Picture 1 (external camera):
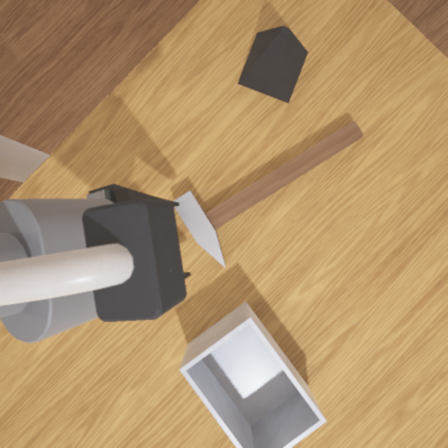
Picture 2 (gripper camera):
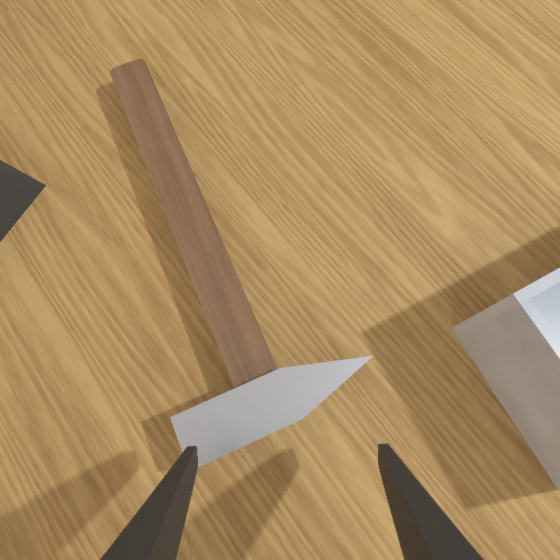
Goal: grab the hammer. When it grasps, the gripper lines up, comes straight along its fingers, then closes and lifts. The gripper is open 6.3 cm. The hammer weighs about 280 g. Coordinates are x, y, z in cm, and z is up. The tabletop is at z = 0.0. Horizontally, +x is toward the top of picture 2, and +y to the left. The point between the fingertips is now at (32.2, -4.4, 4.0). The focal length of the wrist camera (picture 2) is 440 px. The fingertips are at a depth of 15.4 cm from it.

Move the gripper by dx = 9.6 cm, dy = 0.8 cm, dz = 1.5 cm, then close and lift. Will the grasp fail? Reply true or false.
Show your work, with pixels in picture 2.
Open fingertips: (182, 189) and (346, 185)
Their height above the table: 5.5 cm
Way in: clear.
Between the pads: nothing. They close 4.3 cm short of it.
Answer: true

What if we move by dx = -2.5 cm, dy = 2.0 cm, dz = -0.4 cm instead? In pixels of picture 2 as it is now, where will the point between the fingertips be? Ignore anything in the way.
(228, 530)

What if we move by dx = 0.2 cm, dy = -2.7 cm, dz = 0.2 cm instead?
(365, 448)

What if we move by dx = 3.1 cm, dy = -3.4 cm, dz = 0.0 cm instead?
(377, 363)

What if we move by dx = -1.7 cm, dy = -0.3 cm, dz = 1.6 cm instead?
(296, 518)

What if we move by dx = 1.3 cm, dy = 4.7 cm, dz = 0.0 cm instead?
(155, 415)

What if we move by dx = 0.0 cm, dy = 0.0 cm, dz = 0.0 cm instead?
(286, 453)
